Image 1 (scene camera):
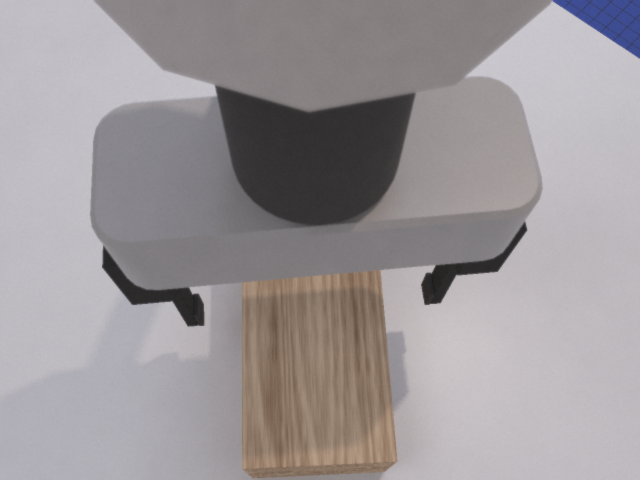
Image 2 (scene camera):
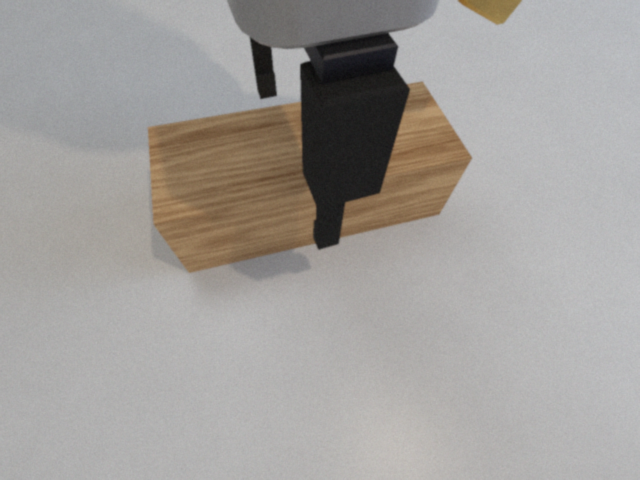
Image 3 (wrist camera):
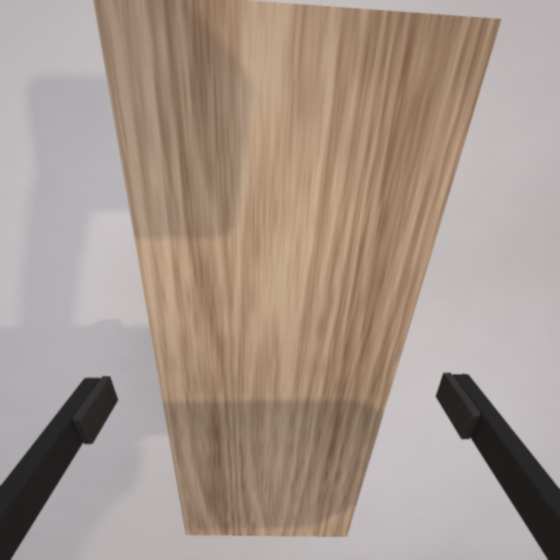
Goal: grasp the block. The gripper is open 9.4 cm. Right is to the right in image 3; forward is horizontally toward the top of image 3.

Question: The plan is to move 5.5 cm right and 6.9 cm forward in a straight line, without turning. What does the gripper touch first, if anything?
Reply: The block
